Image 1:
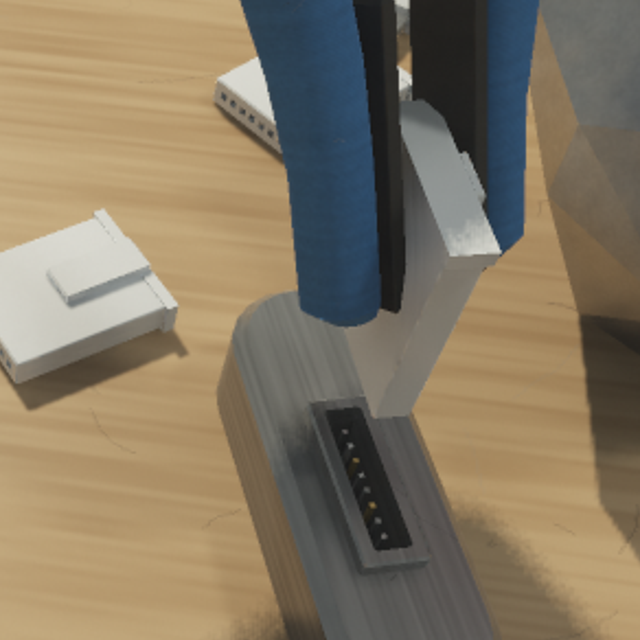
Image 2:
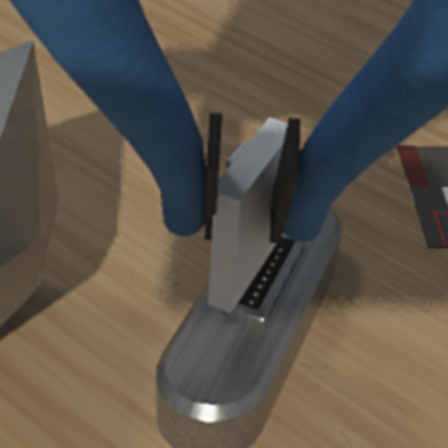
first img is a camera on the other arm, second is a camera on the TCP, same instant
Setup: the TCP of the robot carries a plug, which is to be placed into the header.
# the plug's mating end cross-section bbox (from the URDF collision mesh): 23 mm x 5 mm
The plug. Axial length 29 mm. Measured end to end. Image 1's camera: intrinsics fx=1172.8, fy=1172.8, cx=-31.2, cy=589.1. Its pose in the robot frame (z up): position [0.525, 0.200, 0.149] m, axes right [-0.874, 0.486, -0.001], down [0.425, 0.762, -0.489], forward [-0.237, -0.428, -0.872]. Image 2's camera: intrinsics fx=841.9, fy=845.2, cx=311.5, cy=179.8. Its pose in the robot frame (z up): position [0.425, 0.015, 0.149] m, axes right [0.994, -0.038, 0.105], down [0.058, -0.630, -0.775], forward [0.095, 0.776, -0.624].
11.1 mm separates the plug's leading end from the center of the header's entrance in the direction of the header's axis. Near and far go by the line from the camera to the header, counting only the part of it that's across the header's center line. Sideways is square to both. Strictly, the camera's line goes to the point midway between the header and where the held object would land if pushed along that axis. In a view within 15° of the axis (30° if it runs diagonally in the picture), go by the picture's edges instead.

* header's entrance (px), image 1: (367, 476)
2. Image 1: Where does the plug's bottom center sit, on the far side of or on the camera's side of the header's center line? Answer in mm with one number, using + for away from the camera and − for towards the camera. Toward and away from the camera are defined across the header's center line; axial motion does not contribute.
10.6
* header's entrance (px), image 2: (266, 270)
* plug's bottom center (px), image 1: (368, 349)
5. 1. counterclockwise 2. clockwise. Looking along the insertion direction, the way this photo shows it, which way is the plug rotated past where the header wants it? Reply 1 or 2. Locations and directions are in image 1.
2
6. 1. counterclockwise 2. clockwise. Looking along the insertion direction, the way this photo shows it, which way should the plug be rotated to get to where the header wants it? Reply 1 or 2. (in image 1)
1
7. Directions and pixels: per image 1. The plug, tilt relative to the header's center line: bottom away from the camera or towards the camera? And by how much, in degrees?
0°
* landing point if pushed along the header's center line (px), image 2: (241, 309)
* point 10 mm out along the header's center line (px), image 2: (270, 237)
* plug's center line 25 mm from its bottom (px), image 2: (253, 174)
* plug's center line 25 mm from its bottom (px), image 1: (430, 202)
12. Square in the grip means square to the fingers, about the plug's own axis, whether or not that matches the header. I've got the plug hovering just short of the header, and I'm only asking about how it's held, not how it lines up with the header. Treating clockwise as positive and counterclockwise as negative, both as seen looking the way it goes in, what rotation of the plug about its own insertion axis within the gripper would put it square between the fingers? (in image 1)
-25°
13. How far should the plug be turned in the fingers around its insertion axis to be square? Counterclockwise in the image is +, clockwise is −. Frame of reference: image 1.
25°
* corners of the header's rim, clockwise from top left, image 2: (274, 234), (296, 241), (258, 310), (234, 302)
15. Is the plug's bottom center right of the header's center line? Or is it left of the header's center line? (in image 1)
left
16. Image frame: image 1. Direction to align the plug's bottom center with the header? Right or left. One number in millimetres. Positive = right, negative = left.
7.0
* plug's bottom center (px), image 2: (244, 271)
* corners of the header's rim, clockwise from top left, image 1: (323, 410), (360, 406), (414, 546), (374, 551)
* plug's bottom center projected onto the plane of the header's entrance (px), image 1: (344, 402)
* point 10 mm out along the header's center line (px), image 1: (390, 431)
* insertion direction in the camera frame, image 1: [0.00, 0.49, 0.87]
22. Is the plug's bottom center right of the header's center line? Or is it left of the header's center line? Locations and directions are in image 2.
left
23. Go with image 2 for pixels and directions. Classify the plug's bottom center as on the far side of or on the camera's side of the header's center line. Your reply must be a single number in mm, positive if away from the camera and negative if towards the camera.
-11.8
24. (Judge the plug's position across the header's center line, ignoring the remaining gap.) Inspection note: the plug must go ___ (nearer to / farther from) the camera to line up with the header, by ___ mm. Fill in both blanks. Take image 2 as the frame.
Farther from, 11.8 mm
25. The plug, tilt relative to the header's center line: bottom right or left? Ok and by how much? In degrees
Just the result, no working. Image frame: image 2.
left, 1°
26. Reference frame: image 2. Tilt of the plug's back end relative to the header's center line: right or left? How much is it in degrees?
right, 1°
